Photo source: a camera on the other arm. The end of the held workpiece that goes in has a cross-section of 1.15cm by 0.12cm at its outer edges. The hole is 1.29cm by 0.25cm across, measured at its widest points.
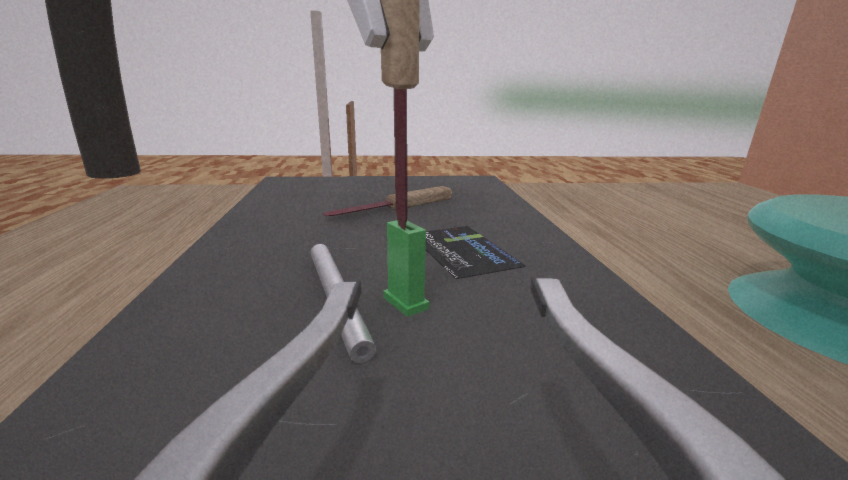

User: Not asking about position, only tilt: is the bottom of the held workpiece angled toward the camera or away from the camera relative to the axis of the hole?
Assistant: away
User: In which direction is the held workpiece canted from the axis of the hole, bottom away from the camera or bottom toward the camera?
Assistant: away
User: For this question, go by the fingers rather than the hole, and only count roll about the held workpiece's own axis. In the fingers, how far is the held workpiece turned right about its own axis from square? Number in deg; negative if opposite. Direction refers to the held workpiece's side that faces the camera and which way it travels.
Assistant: 0
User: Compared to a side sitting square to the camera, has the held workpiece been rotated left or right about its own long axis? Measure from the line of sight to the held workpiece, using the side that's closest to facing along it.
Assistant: right
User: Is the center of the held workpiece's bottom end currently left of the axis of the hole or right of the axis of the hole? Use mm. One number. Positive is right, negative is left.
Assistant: -2.3
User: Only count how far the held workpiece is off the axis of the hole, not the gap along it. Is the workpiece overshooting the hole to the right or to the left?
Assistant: left
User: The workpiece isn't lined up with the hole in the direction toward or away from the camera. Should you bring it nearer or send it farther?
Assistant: Farther
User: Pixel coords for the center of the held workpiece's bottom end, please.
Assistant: (401, 227)
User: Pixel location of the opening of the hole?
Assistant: (406, 226)
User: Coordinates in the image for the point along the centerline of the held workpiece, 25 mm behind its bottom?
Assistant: (401, 181)
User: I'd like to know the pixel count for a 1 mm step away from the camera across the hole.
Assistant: 0.6
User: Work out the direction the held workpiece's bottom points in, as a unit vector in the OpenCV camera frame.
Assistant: [-0.02, 0.89, 0.46]
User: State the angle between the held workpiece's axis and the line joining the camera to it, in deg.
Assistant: 65
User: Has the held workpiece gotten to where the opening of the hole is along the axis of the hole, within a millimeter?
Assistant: yes
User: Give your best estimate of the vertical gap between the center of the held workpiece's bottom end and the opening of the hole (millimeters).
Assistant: 0.4
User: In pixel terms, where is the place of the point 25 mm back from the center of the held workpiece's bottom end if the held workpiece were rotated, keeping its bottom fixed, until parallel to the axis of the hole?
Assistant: (401, 180)
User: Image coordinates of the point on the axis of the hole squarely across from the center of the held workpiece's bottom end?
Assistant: (406, 225)
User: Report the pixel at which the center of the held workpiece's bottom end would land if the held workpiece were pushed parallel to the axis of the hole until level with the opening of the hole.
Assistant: (401, 228)
